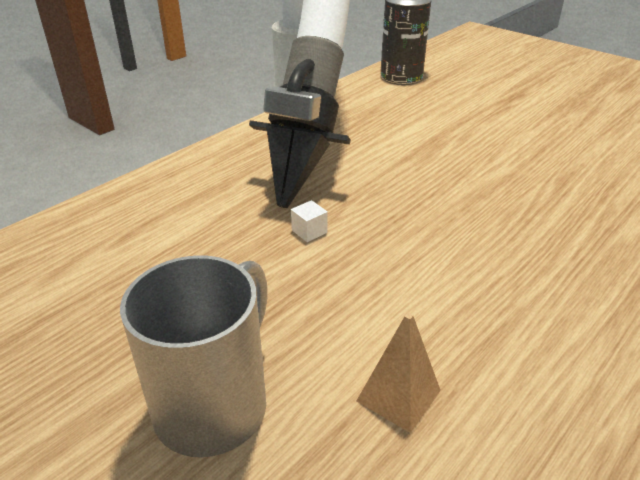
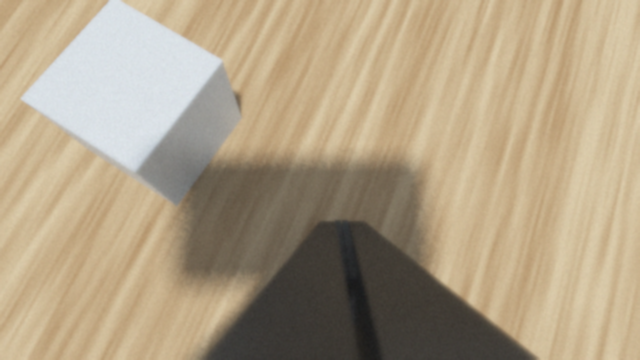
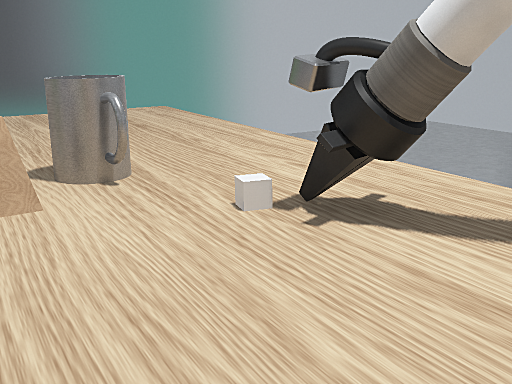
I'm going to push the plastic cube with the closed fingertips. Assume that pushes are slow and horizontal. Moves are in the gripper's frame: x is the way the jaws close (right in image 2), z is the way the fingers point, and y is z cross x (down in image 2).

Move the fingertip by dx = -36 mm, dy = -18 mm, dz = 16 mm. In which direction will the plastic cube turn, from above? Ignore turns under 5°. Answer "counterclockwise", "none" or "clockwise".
none

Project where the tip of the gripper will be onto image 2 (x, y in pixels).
[176, 137]
